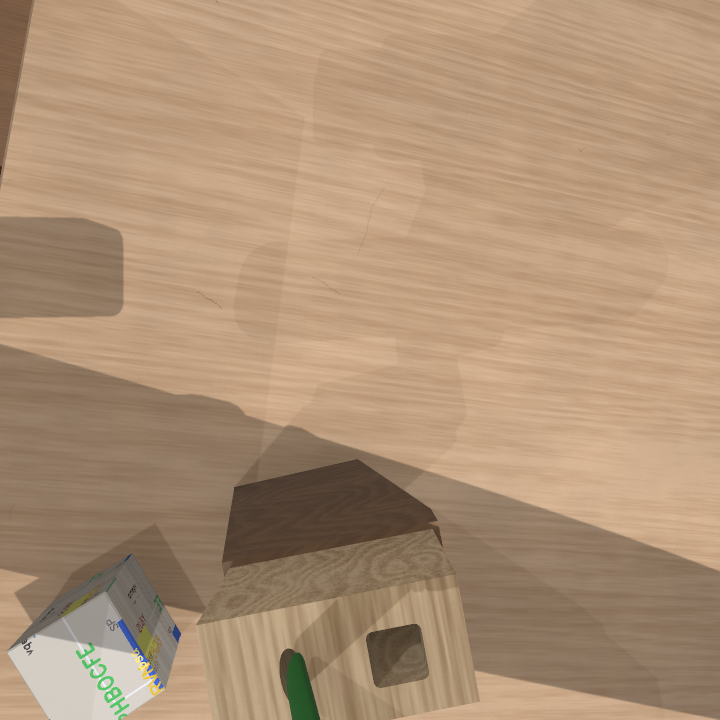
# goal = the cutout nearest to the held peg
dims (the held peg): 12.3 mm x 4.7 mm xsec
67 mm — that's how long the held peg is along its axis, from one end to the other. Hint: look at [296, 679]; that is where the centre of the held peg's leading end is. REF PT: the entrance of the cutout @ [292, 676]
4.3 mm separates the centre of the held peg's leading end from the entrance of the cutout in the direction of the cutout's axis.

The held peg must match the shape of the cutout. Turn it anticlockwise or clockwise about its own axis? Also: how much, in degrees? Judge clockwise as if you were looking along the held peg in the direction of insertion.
10.2° anticlockwise
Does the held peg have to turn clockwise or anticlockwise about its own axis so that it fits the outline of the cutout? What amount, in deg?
10.2° anticlockwise
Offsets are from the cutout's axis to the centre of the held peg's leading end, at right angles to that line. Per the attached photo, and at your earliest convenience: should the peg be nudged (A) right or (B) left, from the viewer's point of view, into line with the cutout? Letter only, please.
B
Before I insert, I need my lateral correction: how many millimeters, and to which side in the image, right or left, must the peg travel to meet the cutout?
1 mm, left
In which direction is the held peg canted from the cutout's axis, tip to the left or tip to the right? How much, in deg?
12.4° left
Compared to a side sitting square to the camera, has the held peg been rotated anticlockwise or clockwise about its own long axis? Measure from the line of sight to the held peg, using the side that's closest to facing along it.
Clockwise
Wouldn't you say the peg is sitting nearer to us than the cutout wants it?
Yes
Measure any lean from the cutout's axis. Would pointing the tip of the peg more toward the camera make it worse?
No
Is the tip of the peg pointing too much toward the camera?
No
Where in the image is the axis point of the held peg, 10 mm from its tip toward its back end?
[302, 706]
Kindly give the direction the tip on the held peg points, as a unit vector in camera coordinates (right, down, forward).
[-0.25, 0.06, 0.97]
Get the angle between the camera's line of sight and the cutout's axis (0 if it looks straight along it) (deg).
31.8
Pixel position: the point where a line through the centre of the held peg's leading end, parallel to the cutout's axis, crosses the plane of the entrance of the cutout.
[298, 667]
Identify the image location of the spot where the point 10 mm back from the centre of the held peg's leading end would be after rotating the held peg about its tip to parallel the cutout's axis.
[291, 709]
